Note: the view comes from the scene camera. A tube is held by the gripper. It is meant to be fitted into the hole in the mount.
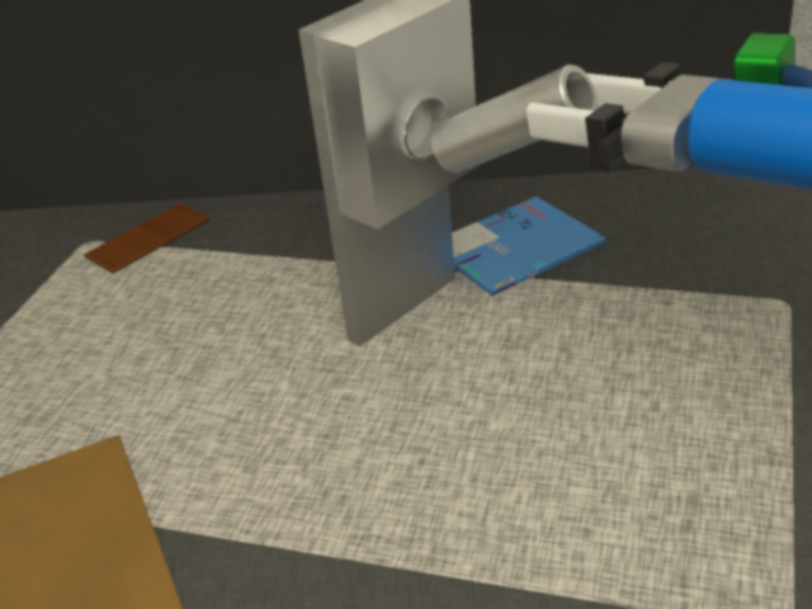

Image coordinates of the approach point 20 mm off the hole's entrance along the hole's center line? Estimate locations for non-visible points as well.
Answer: (451, 136)

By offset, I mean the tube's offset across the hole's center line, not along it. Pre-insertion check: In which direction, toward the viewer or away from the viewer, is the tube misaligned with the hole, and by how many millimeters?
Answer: Away from the viewer, 2 mm

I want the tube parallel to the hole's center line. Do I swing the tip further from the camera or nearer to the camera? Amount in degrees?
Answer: nearer, 11°

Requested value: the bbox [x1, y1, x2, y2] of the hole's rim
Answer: [406, 98, 447, 157]

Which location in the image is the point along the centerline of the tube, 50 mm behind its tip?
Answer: (511, 121)

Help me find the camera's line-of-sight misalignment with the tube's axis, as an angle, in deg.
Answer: 50°

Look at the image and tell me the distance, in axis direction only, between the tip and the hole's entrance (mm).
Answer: 20 mm

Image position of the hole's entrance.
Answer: (427, 128)

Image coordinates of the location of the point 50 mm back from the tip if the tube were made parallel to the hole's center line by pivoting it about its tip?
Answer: (514, 169)

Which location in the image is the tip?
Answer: (449, 147)

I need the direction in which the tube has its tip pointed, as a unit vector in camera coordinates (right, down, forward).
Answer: [-0.67, 0.19, 0.71]

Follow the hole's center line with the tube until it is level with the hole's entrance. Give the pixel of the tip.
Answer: (425, 139)
